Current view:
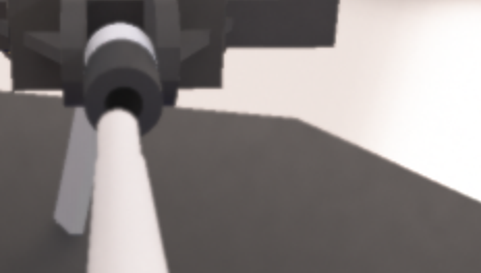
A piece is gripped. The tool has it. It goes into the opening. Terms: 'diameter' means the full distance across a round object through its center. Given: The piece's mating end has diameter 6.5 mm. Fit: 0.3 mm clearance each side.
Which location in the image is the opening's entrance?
(123, 104)

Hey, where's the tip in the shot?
(117, 128)

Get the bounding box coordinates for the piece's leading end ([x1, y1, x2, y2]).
[98, 110, 137, 145]

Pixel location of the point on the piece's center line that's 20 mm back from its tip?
(121, 186)

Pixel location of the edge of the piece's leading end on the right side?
(137, 126)

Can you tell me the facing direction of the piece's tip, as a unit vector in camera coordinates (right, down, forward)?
[-0.03, -0.52, 0.85]

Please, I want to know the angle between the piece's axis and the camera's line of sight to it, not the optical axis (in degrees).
25

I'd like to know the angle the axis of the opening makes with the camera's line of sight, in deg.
23

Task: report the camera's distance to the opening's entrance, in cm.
14.3 cm

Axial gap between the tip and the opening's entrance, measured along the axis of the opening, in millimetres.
9.9 mm

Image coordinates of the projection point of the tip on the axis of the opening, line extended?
(125, 128)

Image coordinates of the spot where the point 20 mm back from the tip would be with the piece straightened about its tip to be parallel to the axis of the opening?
(121, 186)
